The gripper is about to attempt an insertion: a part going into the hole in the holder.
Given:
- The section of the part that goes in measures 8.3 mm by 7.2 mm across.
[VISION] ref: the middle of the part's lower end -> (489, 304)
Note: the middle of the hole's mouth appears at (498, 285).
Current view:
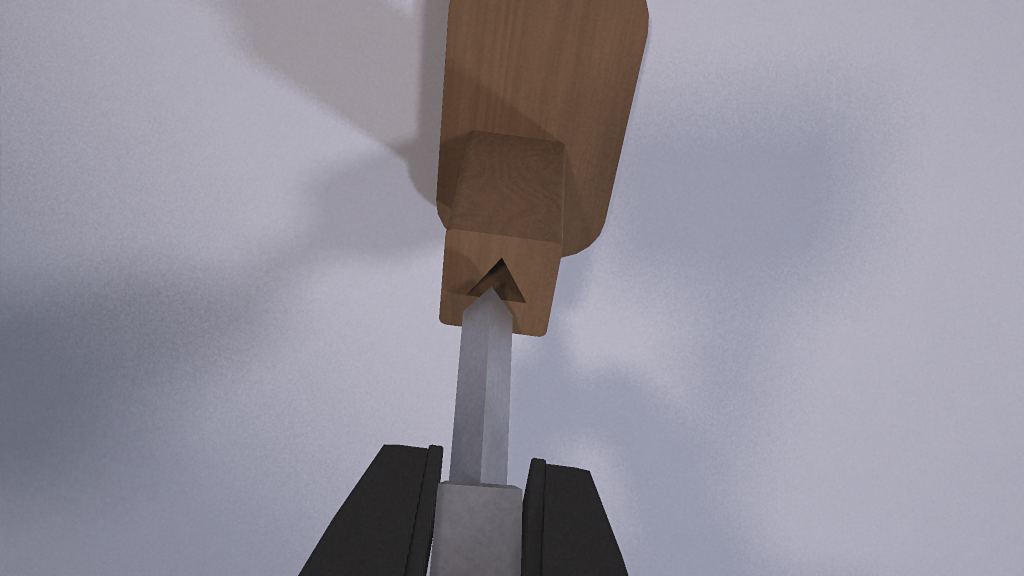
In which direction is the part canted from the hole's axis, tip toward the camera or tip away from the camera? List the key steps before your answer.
Tip at (489, 304)
30 mm back along its center line: (479, 473)
If it were straight, that would be at (468, 448)
The difference has a component of 27.9 px away from the camera
At about 4.67 px/mm, that's 27.9 / 4.67 = 6.0 mm
Its tail end leans asin(6.0 / 30) = 12° that way, so its tip points toward the camera
Answer: Toward

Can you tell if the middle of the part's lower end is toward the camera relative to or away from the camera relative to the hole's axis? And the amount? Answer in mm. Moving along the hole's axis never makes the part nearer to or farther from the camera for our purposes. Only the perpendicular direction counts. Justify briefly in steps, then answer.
Tip at (489, 304), hole at (498, 285)
Gap along the axis ≈ 2.7 mm
Pushed straight in, it lands at (490, 294)
Its miss has a component of 9.8 px away from the camera
Scale that way ≈ 4.69 px/mm
Offset = 9.8 / 4.69 = 2.1 mm
Answer: Away, 2.1 mm

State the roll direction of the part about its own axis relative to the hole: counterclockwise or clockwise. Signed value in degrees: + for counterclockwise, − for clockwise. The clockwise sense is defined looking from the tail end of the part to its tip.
0

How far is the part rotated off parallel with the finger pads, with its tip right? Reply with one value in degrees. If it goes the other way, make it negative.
-4
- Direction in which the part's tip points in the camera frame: [0.03, -0.77, 0.63]
